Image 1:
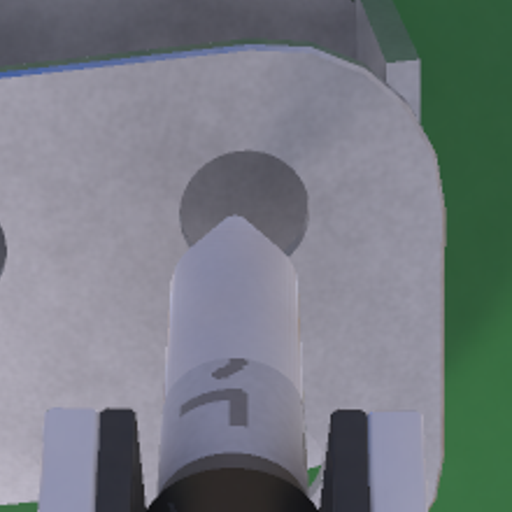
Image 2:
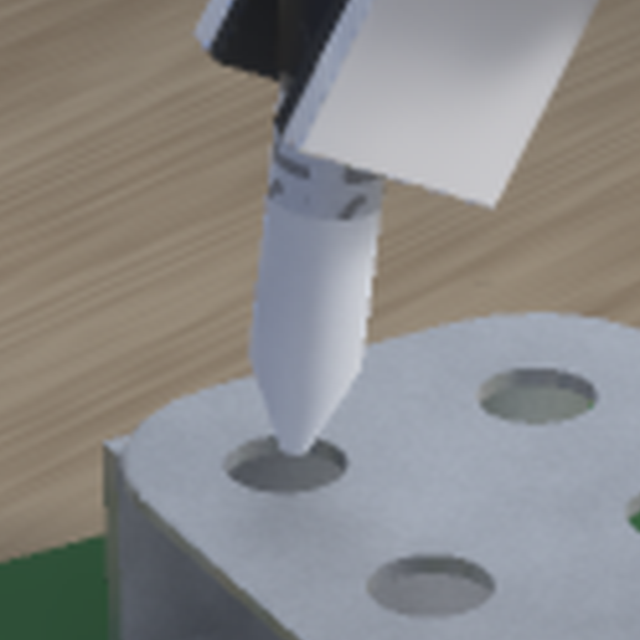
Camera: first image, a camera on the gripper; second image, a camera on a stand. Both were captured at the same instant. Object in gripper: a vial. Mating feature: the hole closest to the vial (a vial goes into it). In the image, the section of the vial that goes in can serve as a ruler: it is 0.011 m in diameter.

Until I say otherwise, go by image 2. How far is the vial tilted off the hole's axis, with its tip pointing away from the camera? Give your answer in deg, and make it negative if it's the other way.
1
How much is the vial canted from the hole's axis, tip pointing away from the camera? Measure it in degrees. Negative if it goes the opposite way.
1
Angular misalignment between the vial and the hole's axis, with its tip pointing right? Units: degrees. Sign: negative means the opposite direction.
-7
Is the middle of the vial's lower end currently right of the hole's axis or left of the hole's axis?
right
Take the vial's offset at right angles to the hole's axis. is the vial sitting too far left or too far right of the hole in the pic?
too far right
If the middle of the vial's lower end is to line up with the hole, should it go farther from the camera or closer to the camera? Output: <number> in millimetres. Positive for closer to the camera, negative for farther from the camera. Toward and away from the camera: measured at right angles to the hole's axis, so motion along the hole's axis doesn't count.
-1
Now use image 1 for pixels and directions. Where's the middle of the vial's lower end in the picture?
[234, 229]
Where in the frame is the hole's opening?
[244, 214]
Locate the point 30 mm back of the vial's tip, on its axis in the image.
[233, 433]
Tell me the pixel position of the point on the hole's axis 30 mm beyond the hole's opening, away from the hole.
[268, 377]
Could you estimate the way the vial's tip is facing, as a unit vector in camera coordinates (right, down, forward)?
[0.02, -0.71, 0.71]
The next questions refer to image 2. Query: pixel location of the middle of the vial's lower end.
[294, 448]
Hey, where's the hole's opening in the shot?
[285, 463]
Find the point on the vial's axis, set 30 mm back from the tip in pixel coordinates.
[327, 174]
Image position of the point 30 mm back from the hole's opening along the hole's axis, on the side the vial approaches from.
[280, 188]
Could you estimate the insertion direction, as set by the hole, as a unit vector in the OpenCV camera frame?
[0.02, 0.90, 0.43]
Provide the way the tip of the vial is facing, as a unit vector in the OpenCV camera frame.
[-0.10, 0.89, 0.44]
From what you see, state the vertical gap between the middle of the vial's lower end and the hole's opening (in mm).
2 mm
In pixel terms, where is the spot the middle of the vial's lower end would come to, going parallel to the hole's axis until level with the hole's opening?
[294, 467]
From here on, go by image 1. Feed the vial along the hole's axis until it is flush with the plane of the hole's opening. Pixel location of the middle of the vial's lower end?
[233, 219]
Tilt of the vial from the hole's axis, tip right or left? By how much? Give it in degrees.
right, 4°
